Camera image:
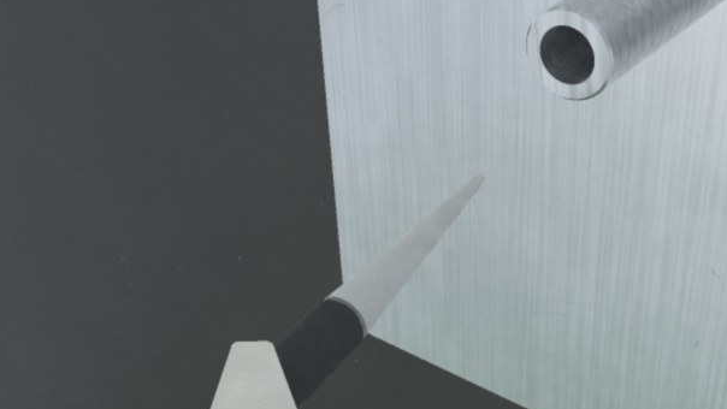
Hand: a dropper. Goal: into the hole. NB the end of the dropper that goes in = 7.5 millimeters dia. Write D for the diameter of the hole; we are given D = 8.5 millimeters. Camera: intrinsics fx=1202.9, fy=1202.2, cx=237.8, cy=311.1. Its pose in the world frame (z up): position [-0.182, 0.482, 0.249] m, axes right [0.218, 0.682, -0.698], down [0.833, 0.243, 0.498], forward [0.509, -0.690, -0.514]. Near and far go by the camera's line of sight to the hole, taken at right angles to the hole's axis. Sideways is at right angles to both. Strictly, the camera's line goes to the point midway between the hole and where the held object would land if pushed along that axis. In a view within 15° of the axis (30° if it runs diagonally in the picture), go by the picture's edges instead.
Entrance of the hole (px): (566, 55)

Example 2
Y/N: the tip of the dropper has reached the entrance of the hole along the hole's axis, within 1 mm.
Yes
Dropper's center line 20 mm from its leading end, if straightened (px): (398, 239)
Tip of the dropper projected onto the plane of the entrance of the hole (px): (481, 177)

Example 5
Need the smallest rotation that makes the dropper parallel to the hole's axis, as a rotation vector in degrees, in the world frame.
[6, -3, 0]

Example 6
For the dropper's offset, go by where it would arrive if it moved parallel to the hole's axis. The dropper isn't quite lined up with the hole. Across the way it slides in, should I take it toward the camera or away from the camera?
toward

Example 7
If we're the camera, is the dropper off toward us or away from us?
away from us

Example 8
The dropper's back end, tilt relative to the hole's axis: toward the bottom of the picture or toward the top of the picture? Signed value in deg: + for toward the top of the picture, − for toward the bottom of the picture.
-6

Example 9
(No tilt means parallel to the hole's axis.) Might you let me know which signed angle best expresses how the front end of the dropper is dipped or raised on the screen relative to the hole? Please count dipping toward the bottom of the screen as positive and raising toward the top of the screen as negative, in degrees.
-6°

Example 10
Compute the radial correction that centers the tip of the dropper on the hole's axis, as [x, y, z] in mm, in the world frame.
[-21.6, 16.9, 0.0]

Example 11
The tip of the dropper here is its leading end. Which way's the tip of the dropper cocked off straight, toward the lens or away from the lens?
Away

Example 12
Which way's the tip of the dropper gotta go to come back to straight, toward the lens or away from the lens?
Toward

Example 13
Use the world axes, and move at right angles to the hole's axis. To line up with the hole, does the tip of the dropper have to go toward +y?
Yes
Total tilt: 7 deg
